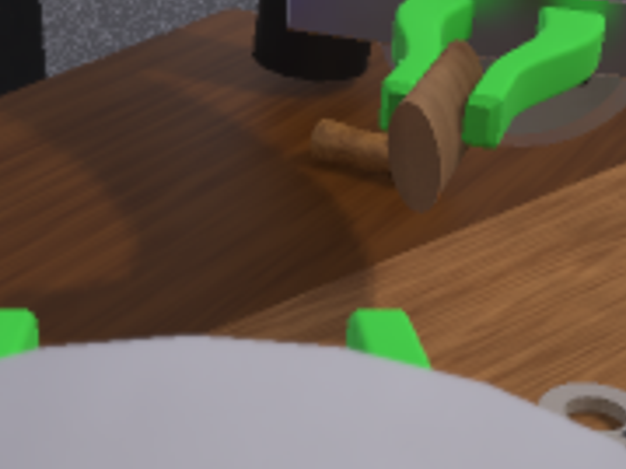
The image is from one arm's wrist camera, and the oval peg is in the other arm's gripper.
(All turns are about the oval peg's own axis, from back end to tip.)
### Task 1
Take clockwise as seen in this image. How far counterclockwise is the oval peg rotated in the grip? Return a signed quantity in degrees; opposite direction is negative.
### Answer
12

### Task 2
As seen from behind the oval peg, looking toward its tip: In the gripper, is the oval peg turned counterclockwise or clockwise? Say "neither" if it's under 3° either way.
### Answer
Clockwise

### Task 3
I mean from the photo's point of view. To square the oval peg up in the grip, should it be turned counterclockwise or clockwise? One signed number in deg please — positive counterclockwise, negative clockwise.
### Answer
-12

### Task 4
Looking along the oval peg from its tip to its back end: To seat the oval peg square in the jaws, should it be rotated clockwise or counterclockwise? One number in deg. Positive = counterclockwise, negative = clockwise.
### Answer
-12
